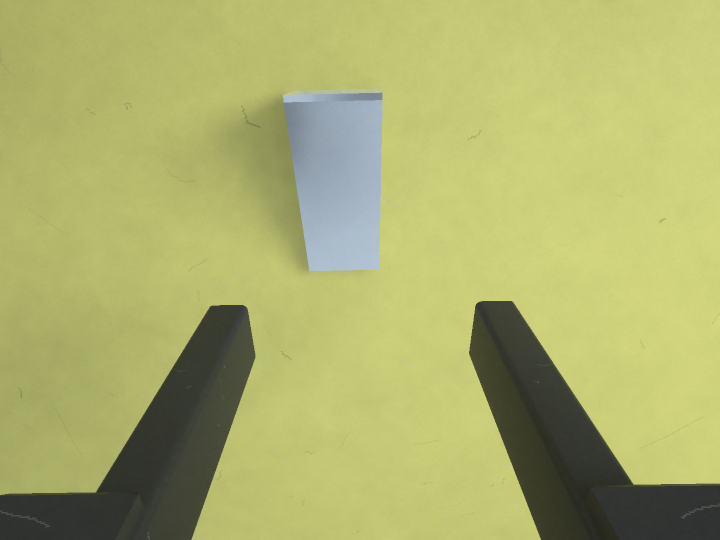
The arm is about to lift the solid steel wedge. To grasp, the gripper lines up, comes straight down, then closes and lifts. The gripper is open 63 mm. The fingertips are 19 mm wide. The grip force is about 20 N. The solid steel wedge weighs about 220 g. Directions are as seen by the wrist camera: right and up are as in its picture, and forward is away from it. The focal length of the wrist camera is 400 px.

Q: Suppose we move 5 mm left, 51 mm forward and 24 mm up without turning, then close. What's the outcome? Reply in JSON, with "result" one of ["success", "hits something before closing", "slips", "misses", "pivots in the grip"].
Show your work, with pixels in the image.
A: Open fingertips: [272, 256] and [425, 253]
Their height above the table: 3 mm
Way in: clear.
The fingers overlap it by 6 mm from their tips.
Width at the pads: 29 mm
Once gripped, the pads press on it head-on.
Weight: about 220 g
Center of mass: [339, 168], 35 mm horizontally from the middle of where it's gripped
The pads can hold that.
Answer: {"result": "success"}
